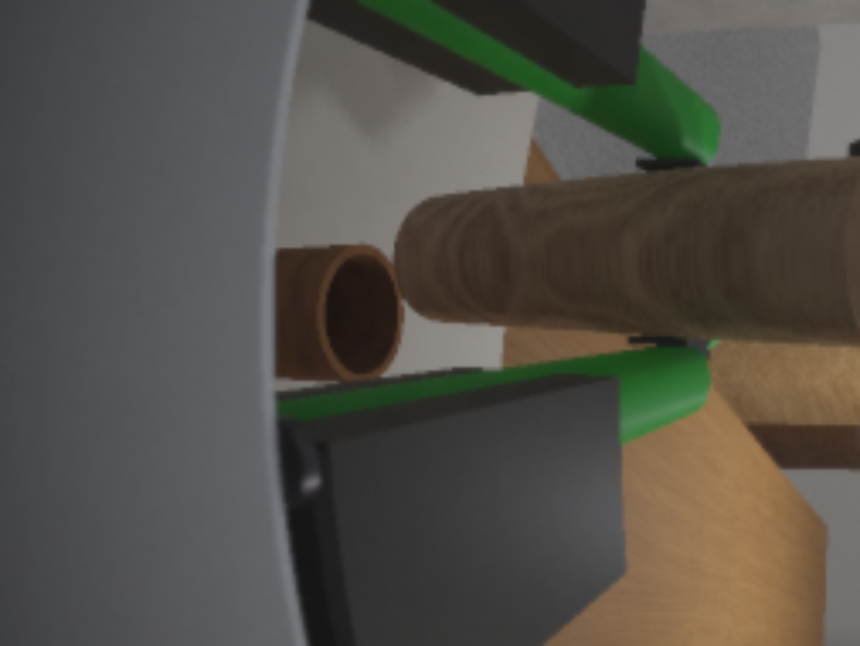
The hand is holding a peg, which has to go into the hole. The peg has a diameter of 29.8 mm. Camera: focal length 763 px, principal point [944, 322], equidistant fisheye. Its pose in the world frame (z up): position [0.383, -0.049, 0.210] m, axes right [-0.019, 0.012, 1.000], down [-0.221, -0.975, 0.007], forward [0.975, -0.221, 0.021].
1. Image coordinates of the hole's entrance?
[363, 314]
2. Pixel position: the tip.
[439, 258]
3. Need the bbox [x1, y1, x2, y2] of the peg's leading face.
[396, 204, 480, 313]
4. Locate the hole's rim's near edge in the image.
[324, 316]
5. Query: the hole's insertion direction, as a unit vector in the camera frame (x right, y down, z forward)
[-1.00, -0.01, -0.02]
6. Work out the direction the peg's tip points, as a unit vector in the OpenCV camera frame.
[-0.95, -0.04, 0.31]
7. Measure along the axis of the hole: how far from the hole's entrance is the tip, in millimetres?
26.0 mm
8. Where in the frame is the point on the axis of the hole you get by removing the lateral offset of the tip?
[439, 314]
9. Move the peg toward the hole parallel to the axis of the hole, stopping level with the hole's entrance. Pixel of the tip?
[363, 261]
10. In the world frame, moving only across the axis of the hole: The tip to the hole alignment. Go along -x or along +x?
-x
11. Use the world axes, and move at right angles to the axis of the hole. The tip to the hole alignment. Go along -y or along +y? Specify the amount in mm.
12.9 mm -y
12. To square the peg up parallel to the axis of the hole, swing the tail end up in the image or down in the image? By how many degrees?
1° up
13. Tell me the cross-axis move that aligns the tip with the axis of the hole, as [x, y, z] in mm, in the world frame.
[-2.5, -12.9, 0.0]
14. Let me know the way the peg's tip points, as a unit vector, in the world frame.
[0.33, -0.04, -0.94]
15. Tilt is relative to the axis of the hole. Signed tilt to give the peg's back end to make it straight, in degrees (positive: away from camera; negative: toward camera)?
+19°
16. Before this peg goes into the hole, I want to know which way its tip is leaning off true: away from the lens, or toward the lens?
Away from the lens
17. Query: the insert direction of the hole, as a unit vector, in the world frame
[0.00, 0.00, -1.00]
